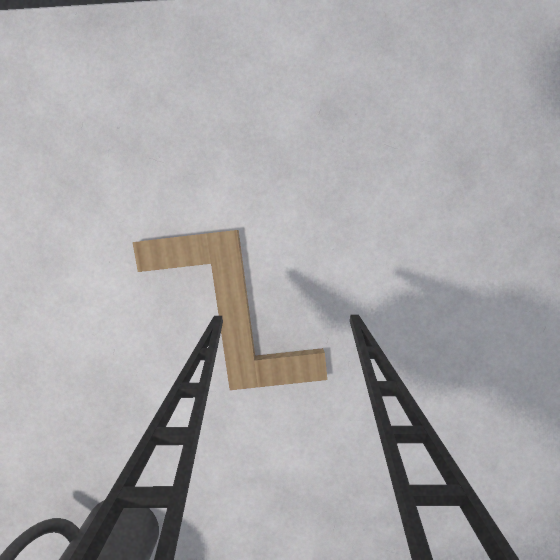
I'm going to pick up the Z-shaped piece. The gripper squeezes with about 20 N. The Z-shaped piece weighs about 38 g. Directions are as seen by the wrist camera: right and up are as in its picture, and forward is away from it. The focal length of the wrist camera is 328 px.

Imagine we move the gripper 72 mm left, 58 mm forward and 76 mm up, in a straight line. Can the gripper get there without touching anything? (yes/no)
yes

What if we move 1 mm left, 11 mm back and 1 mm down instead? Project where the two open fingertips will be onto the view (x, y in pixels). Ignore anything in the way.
(216, 322) and (351, 321)

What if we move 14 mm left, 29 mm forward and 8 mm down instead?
(208, 326) and (318, 325)
